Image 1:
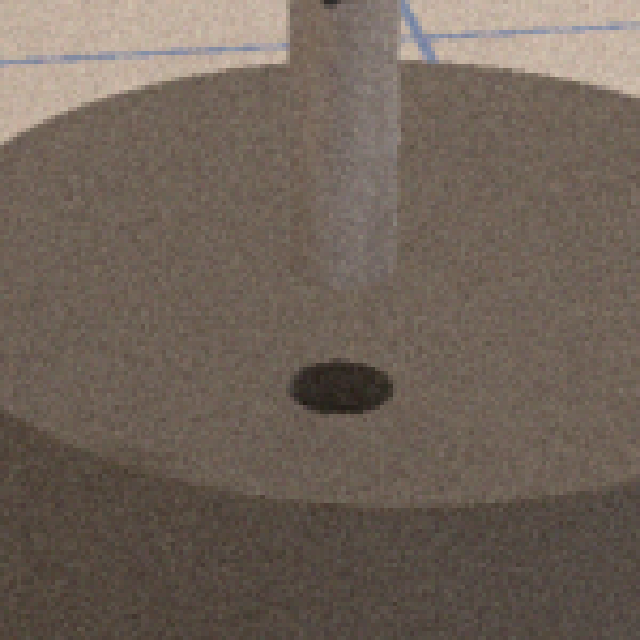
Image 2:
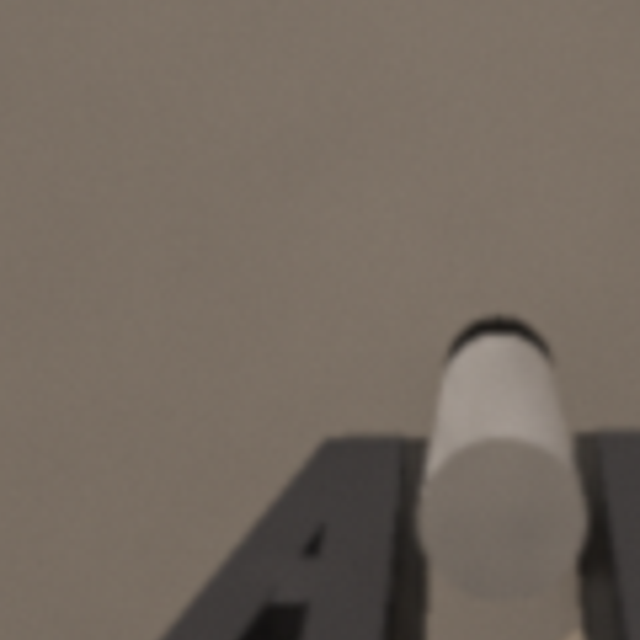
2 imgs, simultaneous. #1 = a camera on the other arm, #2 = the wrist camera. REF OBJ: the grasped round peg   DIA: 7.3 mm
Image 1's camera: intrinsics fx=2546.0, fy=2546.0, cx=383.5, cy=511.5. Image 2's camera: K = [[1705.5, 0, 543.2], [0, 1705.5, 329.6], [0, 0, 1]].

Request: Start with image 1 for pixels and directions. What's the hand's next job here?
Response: It's lined up and straight, so guide it straight in.
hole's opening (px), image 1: (340, 387)
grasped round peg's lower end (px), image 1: (341, 263)
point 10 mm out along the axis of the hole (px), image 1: (342, 262)
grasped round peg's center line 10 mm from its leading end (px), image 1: (343, 130)
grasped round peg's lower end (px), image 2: (499, 390)
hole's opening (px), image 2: (498, 369)
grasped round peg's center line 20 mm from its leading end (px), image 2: (500, 448)
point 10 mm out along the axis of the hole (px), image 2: (499, 390)
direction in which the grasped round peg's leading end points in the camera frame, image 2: [-0.03, -0.12, 0.99]
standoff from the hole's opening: 10 mm
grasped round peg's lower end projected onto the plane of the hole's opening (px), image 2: (499, 369)
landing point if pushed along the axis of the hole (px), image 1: (340, 387)
